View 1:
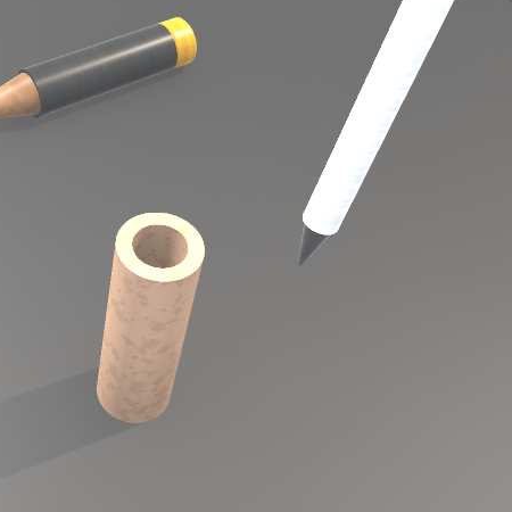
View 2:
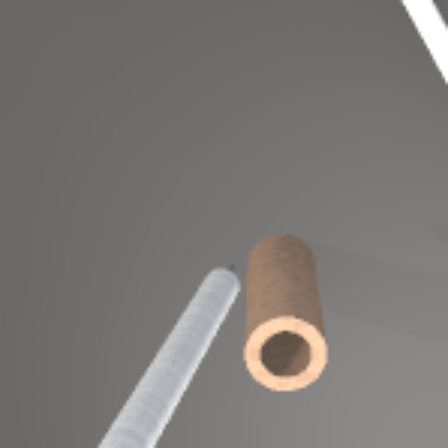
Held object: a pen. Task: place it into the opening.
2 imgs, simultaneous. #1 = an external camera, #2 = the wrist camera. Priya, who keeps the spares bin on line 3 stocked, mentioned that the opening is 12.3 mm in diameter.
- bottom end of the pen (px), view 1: (299, 264)
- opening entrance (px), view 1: (160, 246)
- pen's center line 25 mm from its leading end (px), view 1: (345, 170)
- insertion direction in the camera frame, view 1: [-0.08, 0.66, 0.75]
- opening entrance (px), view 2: (286, 354)
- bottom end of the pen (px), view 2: (233, 265)
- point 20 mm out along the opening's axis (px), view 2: (288, 393)
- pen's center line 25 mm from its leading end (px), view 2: (208, 308)
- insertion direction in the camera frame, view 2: [0.00, -0.25, 0.97]
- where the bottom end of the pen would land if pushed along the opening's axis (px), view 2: (234, 248)
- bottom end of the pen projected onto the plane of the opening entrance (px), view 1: (288, 296)
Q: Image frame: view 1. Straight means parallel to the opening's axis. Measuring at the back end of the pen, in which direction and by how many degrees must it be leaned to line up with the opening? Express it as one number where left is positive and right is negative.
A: +6°
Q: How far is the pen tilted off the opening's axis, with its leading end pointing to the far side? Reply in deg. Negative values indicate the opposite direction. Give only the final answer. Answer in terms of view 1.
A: -9
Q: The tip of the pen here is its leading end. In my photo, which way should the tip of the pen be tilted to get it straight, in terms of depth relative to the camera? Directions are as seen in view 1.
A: Away from the camera
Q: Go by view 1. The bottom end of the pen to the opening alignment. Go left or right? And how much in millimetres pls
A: 29 mm left
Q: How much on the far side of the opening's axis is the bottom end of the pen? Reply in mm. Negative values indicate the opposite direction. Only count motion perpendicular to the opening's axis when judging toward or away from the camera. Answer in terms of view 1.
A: -4
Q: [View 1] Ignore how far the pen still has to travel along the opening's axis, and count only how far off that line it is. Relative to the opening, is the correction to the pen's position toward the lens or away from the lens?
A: Away from the lens
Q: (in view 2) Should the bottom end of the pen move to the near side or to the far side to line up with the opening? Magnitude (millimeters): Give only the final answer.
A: 27 mm to the far side
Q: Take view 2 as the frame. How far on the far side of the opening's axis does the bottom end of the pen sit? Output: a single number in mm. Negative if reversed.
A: -27
